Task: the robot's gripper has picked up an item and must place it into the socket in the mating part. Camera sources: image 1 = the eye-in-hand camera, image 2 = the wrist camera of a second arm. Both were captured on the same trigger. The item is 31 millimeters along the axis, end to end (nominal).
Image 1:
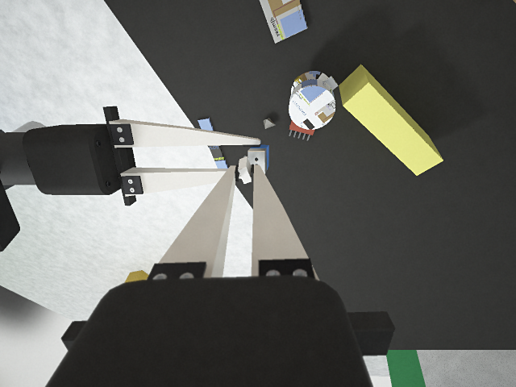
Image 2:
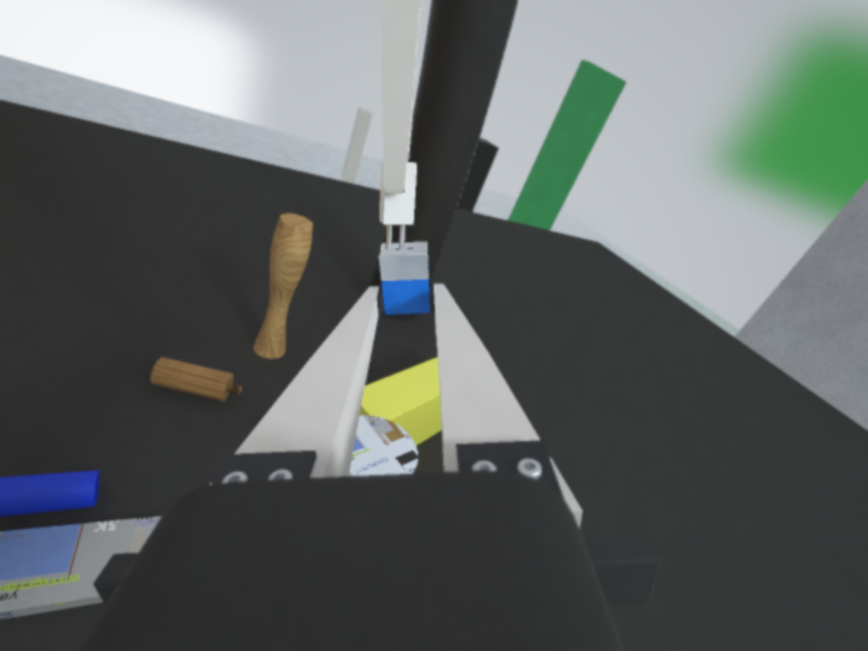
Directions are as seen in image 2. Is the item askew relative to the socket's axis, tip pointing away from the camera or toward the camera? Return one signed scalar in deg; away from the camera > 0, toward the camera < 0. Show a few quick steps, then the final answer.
If it were straight, the item would be seen about 69° from end-on
It's seen about 78° from end-on
Its rear end leans 78 - 69 = 9° away from the camera, so its tip points toward the camera
=> -9

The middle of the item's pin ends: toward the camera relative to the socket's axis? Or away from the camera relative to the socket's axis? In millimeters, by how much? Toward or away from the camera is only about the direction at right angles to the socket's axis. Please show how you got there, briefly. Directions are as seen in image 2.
Image 2: tip at (394,248), socket at (403,248)
Image 1: tip at (246,159), socket at (256,162)
Let g be the gap along the axis, d the offset away from image 2's camera, and s the offset to the right in image 2
s ≈ -3.4 mm
In image 2 it looks 0.0 mm out along the axis: 0.94 g + 0.35 d = 0.0
In image 1 it looks -7.7 mm across the axis (right is positive): 0.79 d + 0.61 s = -7.7
Solving: g = 2.7 mm, d = -7.1 mm
=> toward, 7.1 mm

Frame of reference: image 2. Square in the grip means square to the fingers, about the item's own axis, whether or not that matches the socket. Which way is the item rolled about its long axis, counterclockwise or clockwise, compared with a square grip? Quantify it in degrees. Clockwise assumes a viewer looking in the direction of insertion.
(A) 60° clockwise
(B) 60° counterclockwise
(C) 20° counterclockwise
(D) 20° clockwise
C

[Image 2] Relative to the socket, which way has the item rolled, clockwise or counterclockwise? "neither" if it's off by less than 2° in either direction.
counterclockwise

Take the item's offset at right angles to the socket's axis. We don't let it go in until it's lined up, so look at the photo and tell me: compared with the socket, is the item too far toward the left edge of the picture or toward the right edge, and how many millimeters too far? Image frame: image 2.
Toward the left edge, 3.4 mm

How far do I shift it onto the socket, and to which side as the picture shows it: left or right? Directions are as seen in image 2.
3.4 mm to the right

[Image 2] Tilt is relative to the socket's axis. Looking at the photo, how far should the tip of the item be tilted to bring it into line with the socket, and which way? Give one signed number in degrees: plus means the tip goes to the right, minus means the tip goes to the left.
7°

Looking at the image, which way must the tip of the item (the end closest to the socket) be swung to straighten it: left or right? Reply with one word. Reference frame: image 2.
right
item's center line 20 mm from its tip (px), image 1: (245,169)
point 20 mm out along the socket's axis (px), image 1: (252,169)
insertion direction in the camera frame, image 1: [0.16, -0.35, 0.92]
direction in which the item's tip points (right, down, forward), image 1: [-0.01, -0.46, 0.89]
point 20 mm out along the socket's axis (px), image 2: (399,197)
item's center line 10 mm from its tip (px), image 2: (396,222)
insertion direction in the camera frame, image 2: [0.04, 0.86, 0.51]
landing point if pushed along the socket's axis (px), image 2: (395,255)
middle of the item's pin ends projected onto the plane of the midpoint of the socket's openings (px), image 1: (247,158)
